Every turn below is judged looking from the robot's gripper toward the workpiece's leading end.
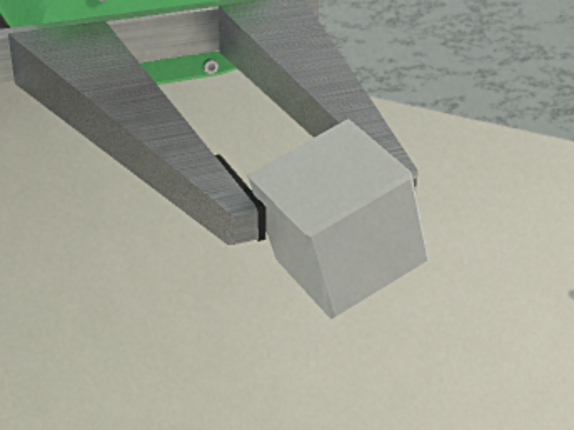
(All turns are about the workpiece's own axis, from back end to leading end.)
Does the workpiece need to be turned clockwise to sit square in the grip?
No
